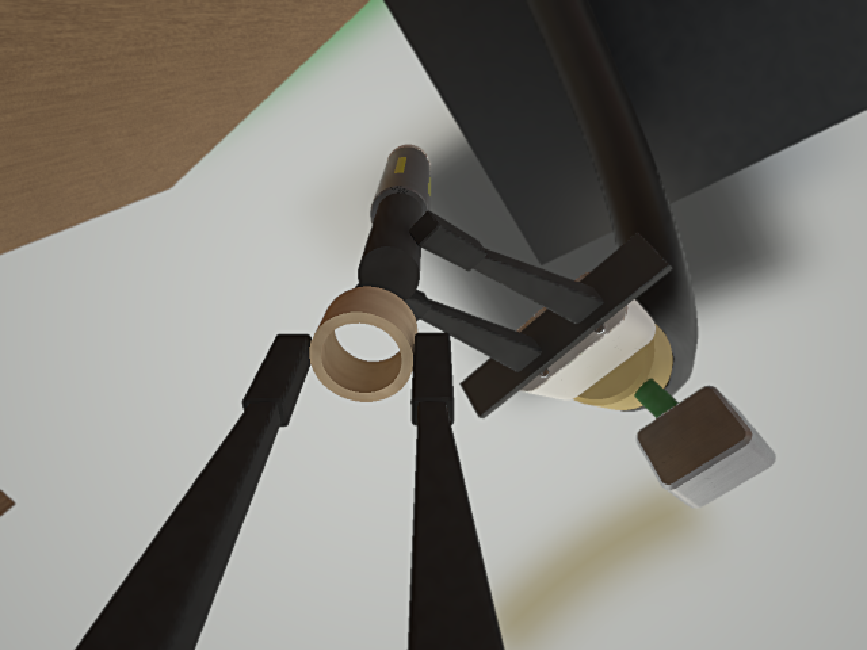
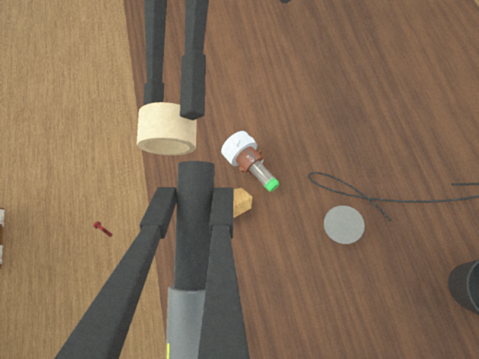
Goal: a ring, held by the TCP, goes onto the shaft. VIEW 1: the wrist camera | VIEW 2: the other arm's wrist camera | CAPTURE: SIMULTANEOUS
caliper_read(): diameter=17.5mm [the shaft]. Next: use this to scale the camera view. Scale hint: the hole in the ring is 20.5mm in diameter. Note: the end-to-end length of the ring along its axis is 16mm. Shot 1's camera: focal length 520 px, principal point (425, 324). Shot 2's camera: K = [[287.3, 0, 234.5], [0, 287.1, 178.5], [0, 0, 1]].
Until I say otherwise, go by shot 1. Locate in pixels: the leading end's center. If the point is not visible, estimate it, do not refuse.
(370, 329)
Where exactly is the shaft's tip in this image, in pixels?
(388, 276)
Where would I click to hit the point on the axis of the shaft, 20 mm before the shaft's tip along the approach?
(382, 309)
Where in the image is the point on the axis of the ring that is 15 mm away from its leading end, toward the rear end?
(361, 357)
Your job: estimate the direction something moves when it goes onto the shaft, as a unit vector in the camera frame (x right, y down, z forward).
[0.01, -0.48, 0.88]
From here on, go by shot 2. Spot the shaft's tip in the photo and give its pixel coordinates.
(196, 164)
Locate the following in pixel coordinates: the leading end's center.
(167, 147)
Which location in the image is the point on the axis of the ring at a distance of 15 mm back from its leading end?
(168, 117)
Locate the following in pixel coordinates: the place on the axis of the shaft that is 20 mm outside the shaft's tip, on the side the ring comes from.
(197, 124)
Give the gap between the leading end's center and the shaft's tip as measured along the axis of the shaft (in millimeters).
7.0 mm
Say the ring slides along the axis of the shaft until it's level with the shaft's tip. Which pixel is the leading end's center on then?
(166, 162)
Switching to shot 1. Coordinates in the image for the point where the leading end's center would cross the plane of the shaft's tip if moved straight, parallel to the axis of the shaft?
(373, 317)
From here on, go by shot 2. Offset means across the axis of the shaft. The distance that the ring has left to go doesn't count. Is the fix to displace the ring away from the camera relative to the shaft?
Yes
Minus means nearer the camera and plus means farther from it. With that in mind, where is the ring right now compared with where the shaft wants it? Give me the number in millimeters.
-2.8 mm
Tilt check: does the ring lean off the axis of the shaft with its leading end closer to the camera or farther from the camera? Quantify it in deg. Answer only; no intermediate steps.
closer, 3°
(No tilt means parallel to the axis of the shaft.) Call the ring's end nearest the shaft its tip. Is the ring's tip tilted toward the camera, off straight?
Yes.
